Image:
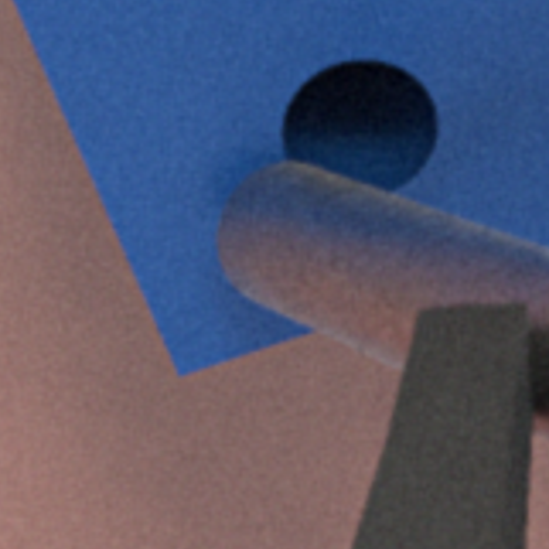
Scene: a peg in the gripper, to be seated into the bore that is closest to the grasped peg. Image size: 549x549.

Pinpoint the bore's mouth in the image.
[360, 130]
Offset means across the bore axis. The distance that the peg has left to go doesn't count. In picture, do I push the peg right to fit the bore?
Yes
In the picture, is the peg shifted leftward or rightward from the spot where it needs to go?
It's shifted leftward.
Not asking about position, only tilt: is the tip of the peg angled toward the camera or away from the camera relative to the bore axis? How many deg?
14 degrees away
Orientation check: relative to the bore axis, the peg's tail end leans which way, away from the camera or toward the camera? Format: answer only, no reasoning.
Toward
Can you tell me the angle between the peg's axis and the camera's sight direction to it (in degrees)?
27
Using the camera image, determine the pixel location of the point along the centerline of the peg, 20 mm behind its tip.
[422, 290]
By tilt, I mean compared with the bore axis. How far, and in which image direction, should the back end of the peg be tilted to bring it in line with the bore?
23° to the left
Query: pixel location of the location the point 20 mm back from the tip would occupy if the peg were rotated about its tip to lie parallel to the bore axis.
[316, 394]
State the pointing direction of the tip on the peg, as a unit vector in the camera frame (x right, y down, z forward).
[-0.56, -0.20, 0.81]
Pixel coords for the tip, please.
[285, 234]
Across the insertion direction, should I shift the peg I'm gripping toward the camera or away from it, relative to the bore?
I should shift it toward the camera.
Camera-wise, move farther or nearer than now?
Nearer
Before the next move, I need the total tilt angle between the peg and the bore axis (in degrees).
26
